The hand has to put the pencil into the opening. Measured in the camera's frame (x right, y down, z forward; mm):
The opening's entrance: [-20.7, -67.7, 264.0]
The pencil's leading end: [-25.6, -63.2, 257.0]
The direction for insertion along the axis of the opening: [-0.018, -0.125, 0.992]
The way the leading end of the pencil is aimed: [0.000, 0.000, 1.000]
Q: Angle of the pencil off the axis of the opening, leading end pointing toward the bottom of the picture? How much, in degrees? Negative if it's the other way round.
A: +7

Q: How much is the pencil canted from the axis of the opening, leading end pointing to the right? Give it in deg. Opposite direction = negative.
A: +1

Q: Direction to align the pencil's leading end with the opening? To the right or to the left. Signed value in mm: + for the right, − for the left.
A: +5.0

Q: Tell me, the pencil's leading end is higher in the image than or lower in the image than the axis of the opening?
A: lower
